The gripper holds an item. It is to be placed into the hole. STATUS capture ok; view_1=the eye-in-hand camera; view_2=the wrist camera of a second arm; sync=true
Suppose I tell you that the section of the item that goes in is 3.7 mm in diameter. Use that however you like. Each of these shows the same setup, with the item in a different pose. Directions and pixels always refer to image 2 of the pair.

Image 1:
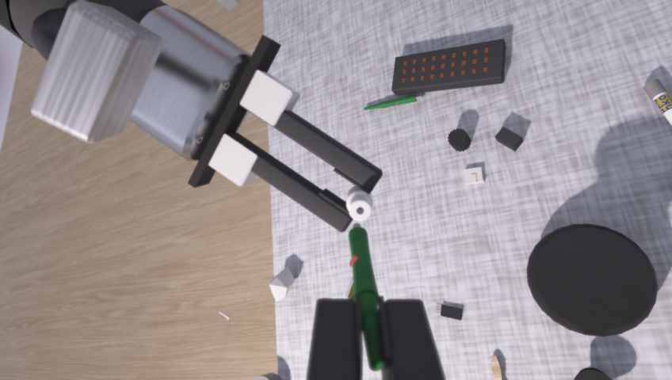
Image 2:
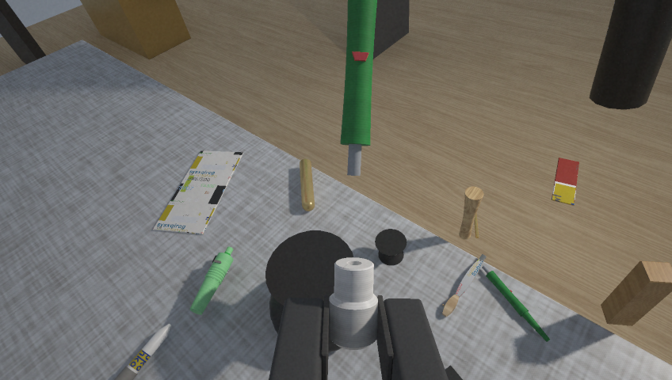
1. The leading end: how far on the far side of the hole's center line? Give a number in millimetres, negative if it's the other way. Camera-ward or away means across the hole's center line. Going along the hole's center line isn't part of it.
-3.3
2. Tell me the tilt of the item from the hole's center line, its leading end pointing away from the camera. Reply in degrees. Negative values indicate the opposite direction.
-4
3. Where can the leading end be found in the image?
[353, 175]
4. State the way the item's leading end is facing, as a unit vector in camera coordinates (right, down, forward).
[-0.05, 1.00, 0.03]

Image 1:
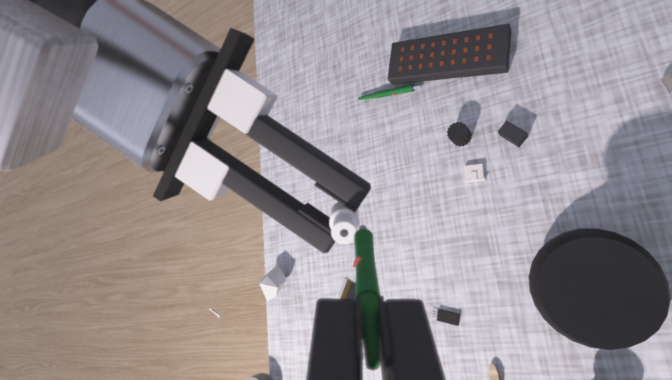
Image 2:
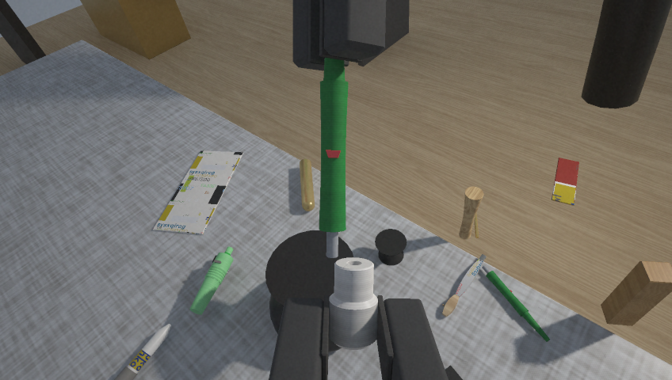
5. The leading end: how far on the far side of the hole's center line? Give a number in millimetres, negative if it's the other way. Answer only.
5.8
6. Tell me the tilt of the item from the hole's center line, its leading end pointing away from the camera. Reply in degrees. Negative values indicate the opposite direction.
0
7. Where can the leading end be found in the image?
[332, 256]
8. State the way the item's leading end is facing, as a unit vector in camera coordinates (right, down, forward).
[-0.01, 0.99, 0.10]
